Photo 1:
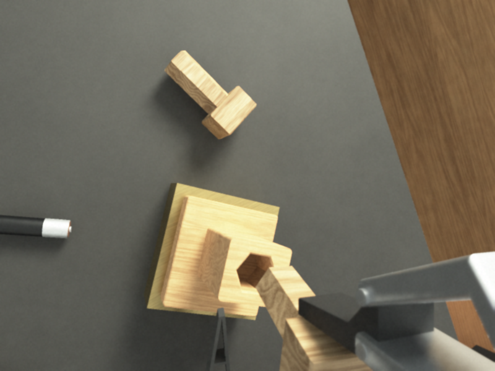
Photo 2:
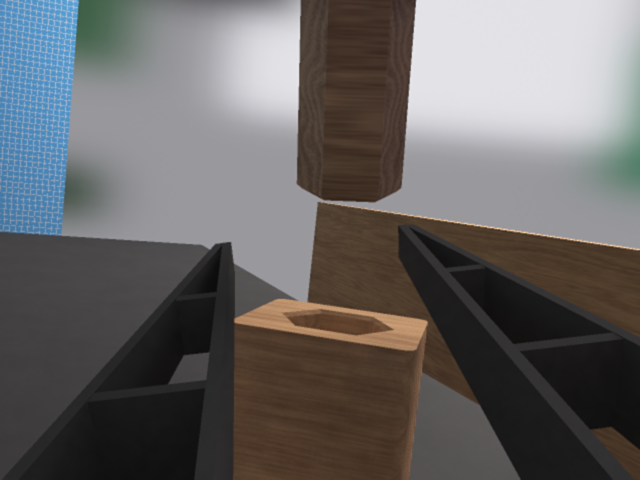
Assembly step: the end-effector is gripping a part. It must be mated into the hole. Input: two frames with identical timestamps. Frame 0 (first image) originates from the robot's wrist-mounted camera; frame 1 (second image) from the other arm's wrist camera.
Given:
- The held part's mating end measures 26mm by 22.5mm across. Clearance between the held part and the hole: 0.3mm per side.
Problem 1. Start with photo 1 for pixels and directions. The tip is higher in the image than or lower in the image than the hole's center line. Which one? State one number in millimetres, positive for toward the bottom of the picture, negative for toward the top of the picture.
-1.9

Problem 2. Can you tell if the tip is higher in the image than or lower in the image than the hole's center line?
Higher
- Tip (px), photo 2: (348, 190)

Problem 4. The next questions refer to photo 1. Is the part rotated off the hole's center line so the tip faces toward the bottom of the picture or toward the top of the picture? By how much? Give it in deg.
Up, 15°
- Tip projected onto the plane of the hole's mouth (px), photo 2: (334, 319)
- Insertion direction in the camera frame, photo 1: [-0.36, 0.00, 0.93]
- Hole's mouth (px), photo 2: (336, 321)
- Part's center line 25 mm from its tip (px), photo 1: (295, 312)

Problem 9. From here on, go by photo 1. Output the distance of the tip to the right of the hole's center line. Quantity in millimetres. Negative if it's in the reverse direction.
-0.5
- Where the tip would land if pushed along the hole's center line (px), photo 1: (255, 270)
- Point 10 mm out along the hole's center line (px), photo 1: (262, 277)
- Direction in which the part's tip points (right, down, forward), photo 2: [-0.03, 0.94, 0.34]
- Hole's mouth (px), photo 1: (256, 273)

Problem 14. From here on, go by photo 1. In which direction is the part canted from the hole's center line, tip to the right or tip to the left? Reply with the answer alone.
Right

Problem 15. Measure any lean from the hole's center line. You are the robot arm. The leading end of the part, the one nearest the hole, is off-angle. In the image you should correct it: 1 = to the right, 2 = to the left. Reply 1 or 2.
2

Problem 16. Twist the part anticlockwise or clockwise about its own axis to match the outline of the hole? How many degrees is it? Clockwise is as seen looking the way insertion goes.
Clockwise, 13°

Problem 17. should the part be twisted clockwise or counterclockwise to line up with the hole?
clockwise
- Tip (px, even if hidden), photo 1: (277, 284)

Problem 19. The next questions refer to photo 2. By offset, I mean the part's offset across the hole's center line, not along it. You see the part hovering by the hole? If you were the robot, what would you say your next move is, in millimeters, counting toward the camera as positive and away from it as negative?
+1.9 mm

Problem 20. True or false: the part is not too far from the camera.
False
